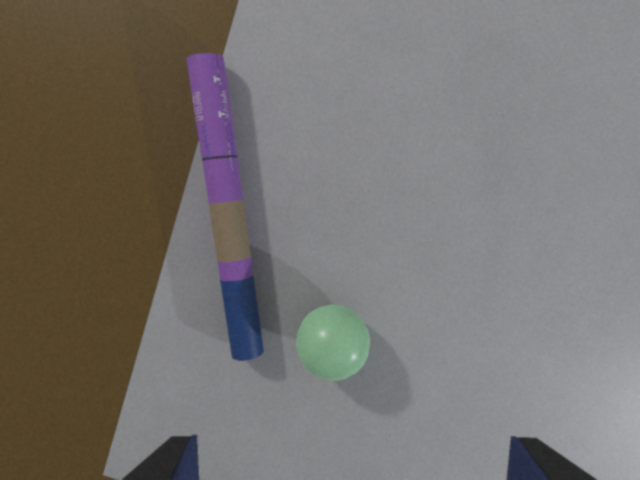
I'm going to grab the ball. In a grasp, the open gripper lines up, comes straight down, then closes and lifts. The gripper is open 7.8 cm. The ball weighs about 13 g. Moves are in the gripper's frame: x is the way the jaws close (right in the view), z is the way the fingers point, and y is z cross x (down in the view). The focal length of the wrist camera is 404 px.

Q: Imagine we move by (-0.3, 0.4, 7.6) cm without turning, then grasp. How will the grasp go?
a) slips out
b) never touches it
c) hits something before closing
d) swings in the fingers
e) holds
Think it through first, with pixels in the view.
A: Open fingertips: (242, 344) and (420, 345)
Their height above the table: 3.2 cm
Way in: clear.
The fingers overlap it by 0.3 cm from their tips.
They meet a corner or a slope.
That's too steep for friction to hold.
Answer: a
